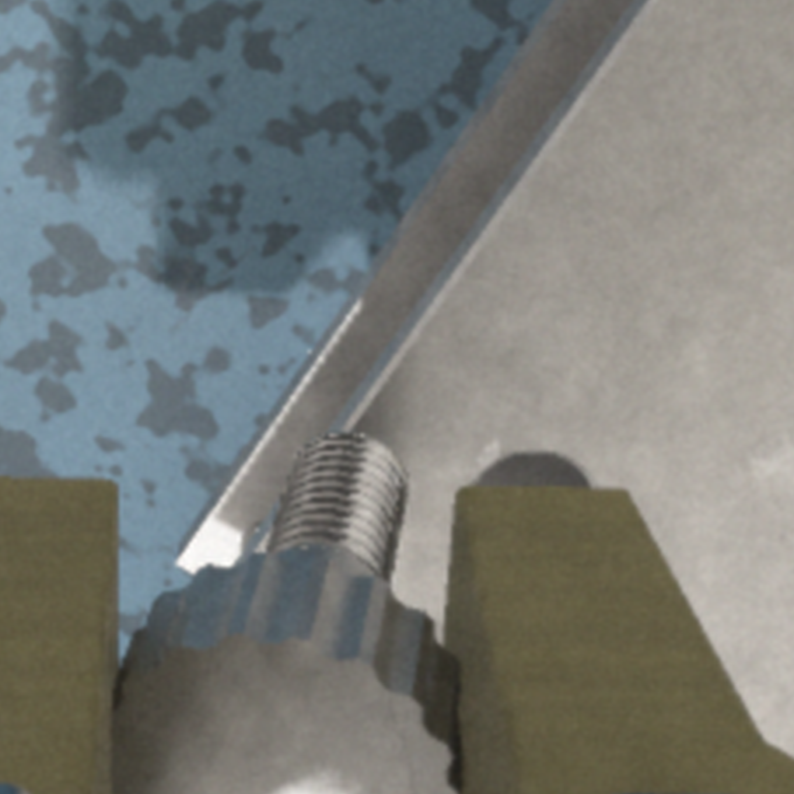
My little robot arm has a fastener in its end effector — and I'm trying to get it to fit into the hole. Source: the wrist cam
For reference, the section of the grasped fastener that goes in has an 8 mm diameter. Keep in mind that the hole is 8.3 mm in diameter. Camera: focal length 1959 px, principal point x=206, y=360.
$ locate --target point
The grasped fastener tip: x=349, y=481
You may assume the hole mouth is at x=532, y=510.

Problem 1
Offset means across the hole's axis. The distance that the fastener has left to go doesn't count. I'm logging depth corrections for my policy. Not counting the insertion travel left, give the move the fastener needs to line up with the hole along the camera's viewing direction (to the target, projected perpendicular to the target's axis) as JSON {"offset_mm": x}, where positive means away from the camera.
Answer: {"offset_mm": 4.6}
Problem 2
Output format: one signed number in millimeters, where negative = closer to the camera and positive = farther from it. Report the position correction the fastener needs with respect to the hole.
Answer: 4.6
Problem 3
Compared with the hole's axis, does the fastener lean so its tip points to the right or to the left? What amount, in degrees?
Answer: Right, 7°
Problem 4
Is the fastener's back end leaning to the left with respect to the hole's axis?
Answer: Yes
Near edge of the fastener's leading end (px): x=343, y=429
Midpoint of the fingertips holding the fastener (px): x=280, y=647
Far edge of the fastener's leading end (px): x=354, y=530
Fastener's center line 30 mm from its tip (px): x=275, y=777
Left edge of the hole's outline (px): x=470, y=514
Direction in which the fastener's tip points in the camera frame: [0.19, -0.46, 0.87]
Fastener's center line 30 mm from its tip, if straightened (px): x=349, y=775
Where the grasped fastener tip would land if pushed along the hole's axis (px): x=349, y=464
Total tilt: 7°
